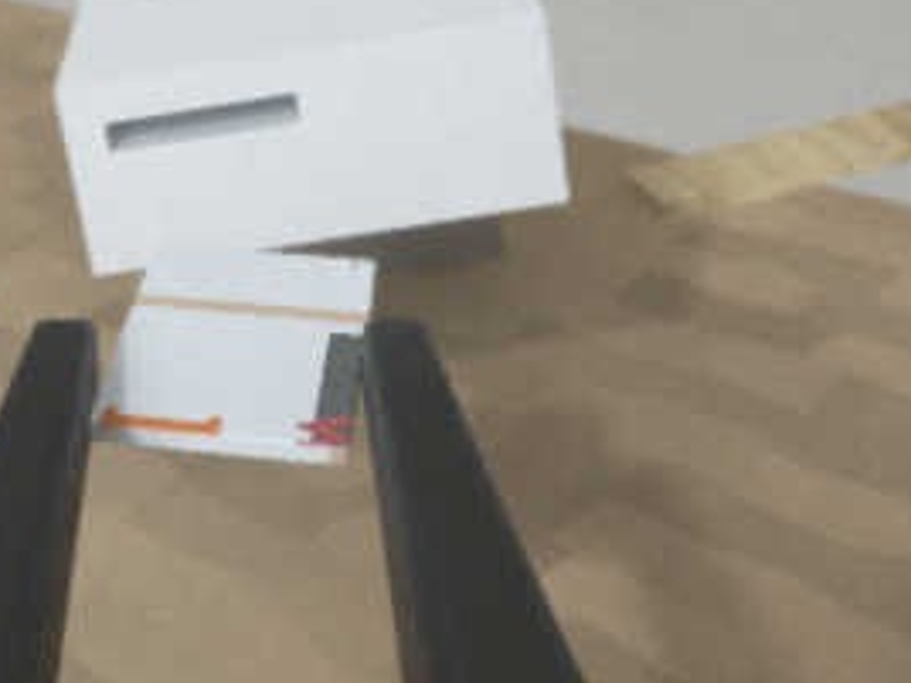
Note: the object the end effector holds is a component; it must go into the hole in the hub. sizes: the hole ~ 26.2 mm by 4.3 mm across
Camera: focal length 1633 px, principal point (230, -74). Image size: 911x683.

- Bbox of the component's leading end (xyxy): [157, 243, 375, 277]
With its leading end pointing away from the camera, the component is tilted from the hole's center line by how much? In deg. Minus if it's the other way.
-5
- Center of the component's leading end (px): (265, 260)
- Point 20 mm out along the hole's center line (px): (199, 183)
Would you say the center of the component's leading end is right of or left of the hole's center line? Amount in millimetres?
Right, 7.6 mm
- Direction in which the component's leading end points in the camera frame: [0.16, -0.34, 0.93]
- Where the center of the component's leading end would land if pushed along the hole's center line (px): (258, 121)
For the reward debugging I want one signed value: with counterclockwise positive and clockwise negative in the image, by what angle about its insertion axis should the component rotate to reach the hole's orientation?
10°
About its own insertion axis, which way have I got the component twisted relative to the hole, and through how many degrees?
Clockwise, through 10 degrees.
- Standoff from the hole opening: 41.5 mm
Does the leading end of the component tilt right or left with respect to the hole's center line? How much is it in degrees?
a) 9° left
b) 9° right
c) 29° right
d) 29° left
b
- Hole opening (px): (202, 122)
